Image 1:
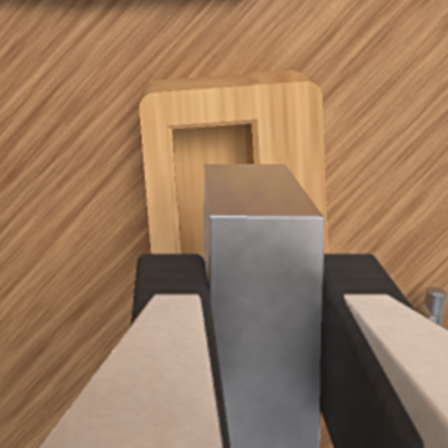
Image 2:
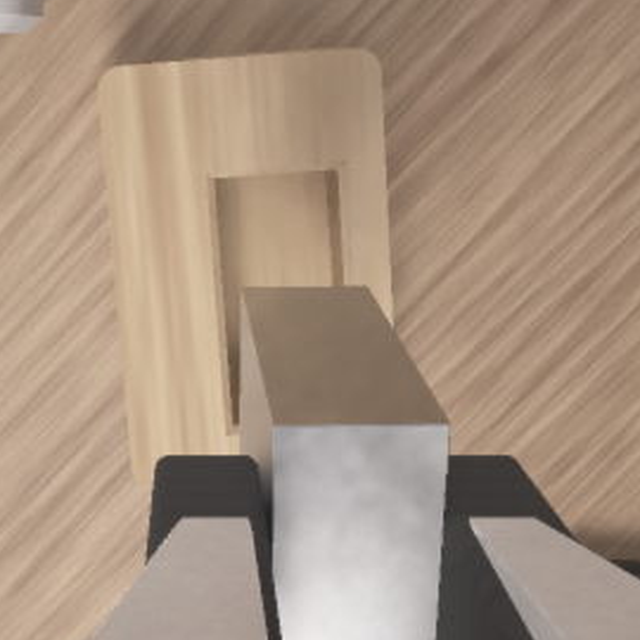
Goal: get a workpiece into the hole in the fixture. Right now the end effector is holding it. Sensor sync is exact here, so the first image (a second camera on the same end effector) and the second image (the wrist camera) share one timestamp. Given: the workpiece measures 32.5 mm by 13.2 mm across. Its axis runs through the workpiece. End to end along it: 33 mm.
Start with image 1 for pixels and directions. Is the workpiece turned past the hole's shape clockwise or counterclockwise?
clockwise

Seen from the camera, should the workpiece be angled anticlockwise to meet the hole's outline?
Yes

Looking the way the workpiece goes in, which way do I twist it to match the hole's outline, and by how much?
Counterclockwise, 4°

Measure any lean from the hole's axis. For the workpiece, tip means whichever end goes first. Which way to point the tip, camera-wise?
Toward the camera.

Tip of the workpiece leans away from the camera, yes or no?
Yes

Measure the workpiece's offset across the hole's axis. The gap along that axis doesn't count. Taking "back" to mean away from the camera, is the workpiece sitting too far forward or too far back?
too far forward

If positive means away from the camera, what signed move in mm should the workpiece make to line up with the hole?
+4 mm

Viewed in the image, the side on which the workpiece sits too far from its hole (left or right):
Right

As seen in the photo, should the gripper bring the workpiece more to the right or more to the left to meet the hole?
It should bring it more to the left.
